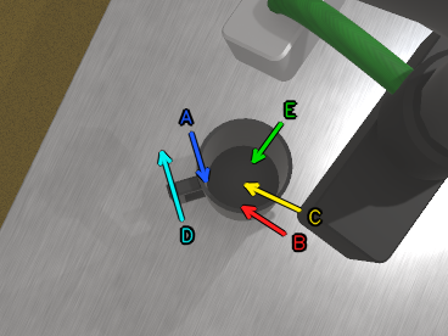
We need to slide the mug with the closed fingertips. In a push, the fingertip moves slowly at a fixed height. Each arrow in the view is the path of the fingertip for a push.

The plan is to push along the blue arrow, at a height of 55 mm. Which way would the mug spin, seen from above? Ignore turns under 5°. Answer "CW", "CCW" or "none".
CCW
